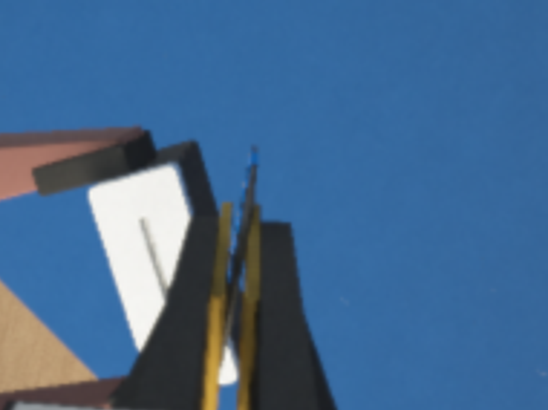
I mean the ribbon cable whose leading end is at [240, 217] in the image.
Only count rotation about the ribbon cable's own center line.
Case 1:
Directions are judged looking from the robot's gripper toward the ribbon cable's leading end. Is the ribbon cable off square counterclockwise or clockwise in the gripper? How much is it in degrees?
Clockwise, 6.6°
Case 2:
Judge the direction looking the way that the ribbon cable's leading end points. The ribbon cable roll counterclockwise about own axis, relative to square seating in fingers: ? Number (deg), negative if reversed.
-6.6
